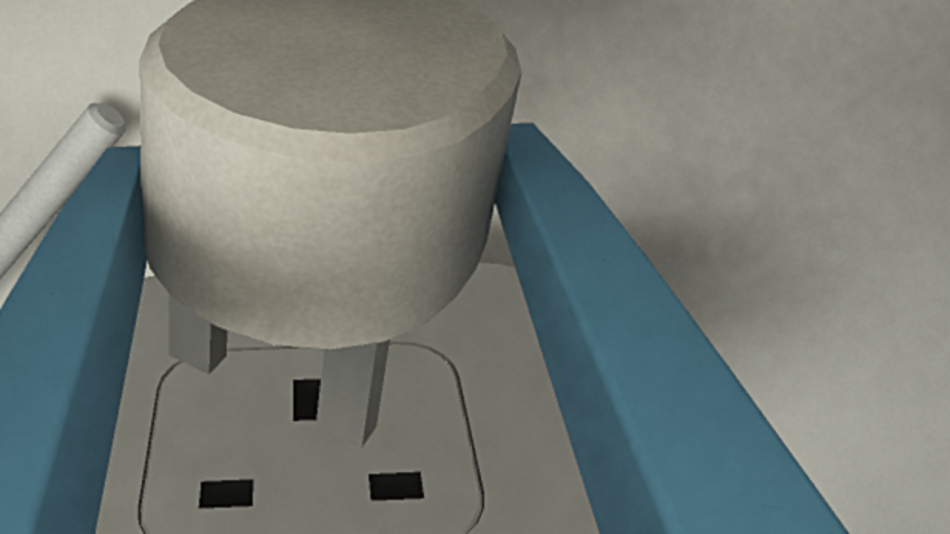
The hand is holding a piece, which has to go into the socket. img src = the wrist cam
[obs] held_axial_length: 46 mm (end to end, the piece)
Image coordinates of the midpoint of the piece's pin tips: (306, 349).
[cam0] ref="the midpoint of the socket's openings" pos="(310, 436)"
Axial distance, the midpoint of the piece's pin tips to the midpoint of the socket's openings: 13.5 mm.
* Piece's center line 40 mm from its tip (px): (332, 87)
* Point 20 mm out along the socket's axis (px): (305, 320)
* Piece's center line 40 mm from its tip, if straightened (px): (295, 76)
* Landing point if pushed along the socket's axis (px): (310, 425)
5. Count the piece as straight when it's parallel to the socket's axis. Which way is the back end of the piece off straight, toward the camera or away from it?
Toward the camera, by 4°.
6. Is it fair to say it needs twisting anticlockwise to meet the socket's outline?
Yes
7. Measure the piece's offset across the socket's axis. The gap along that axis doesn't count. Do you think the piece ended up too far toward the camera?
No
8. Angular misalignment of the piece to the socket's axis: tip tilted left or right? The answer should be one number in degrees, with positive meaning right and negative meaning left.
-6
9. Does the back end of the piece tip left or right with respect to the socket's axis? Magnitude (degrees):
Right, 6 deg
